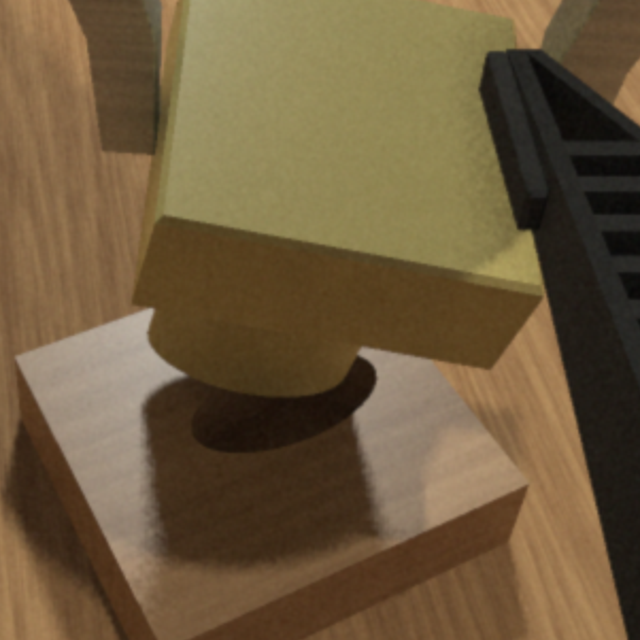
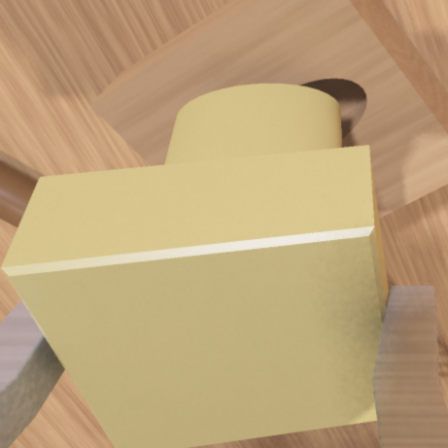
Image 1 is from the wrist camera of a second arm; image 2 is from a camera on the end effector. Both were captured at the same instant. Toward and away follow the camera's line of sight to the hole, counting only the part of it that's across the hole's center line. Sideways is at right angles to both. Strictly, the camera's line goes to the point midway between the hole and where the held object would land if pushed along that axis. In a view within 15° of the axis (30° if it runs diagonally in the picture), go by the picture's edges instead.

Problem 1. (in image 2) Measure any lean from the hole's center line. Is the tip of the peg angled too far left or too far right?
Too far left

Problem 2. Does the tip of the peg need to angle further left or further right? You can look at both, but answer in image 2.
Further right

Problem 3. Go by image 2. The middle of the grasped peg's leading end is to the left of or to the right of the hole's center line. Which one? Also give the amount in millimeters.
10 mm left

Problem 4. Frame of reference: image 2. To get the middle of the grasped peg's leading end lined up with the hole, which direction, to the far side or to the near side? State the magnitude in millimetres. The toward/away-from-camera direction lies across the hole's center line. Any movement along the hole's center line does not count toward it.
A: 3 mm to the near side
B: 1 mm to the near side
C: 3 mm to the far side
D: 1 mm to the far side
D

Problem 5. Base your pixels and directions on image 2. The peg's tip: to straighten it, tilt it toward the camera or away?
Away, by 2°.

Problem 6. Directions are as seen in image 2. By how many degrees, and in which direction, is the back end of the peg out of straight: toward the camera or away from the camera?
2°, away from the camera

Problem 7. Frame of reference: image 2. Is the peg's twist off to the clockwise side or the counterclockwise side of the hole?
clockwise

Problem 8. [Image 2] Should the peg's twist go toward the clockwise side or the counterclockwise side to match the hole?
counterclockwise
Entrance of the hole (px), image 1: (285, 400)
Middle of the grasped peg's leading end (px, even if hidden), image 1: (246, 353)
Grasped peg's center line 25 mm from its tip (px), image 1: (277, 282)
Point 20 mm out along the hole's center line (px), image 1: (294, 332)
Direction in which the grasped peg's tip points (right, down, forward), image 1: [-0.17, 0.63, 0.76]
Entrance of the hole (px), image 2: (301, 123)
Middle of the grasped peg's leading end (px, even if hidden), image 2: (260, 113)
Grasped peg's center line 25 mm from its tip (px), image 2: (252, 179)
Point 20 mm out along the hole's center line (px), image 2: (282, 165)
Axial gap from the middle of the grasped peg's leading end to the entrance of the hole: 5 mm
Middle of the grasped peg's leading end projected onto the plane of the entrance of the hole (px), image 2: (266, 102)
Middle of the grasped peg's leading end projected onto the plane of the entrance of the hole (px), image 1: (244, 371)
